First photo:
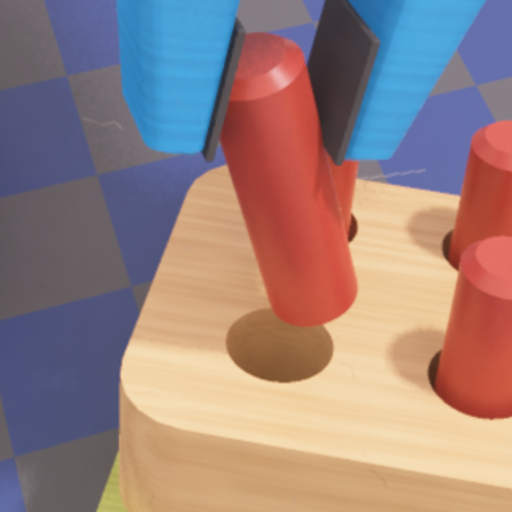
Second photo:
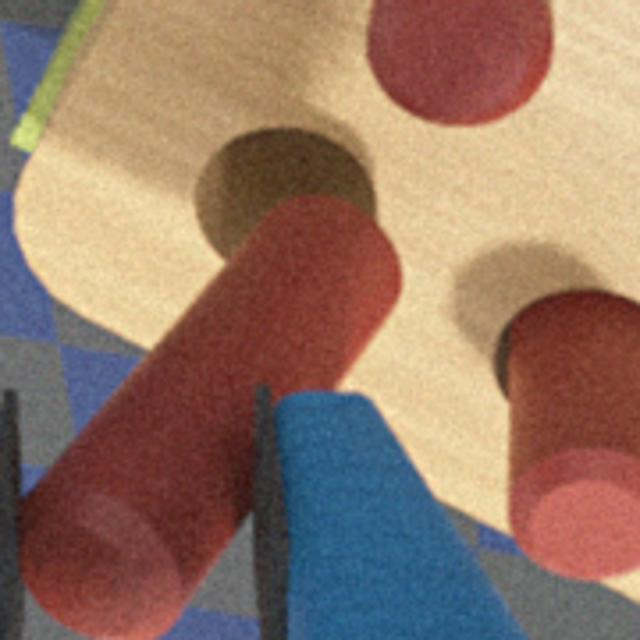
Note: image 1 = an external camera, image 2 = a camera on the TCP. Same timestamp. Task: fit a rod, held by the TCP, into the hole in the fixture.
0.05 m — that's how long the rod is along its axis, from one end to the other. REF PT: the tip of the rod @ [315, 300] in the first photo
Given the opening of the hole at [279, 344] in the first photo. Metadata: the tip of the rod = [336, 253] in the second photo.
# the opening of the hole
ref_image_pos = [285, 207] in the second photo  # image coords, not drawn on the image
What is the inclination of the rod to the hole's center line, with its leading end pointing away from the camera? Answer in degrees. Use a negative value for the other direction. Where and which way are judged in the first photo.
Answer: 7.5
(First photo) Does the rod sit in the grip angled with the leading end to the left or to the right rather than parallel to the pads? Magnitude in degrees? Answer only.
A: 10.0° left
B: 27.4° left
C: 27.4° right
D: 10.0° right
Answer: C
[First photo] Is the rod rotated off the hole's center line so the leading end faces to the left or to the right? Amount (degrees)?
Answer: 15.5° right
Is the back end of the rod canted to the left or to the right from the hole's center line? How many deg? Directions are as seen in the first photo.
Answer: 15.5° left
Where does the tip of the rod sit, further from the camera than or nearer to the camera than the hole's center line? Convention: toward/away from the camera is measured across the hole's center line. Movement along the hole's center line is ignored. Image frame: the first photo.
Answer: further
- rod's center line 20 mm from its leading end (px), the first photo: [291, 211]
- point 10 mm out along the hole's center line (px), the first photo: [285, 297]
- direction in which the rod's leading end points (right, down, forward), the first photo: [0.19, 0.74, 0.65]
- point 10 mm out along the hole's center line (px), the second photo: [274, 262]
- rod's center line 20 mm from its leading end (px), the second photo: [246, 368]
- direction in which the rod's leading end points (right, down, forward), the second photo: [0.46, -0.45, 0.76]
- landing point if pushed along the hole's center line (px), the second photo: [343, 209]
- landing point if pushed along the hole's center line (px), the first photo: [311, 337]
